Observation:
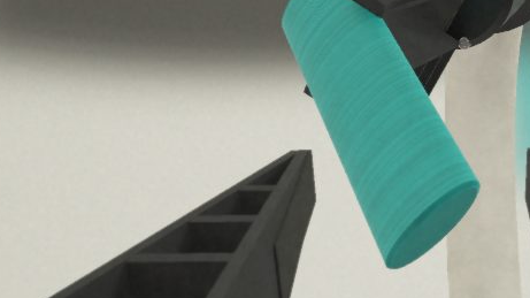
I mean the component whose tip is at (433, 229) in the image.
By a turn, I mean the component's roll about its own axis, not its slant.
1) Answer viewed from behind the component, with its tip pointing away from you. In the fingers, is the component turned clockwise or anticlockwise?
anticlockwise
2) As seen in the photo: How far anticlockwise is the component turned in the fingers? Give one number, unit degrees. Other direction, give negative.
-16.3
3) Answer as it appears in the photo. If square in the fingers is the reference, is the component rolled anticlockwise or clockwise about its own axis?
clockwise
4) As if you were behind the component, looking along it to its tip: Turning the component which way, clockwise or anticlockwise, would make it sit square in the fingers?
clockwise
